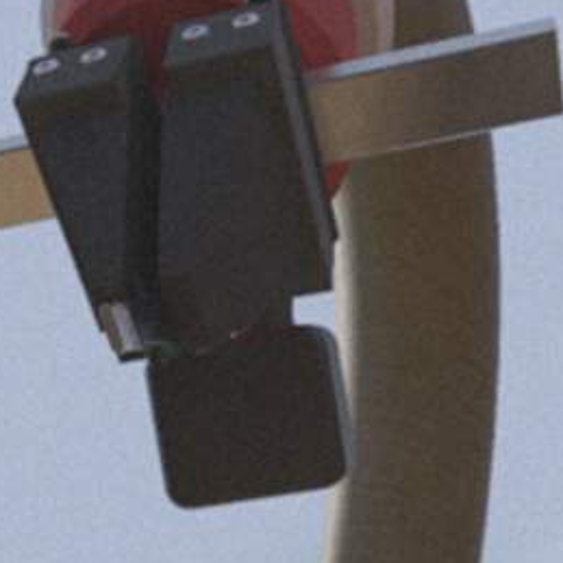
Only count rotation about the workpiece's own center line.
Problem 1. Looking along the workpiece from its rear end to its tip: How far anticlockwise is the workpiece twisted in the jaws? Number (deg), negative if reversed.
-10
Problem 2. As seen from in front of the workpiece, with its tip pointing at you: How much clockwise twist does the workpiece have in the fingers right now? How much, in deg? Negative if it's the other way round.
-10
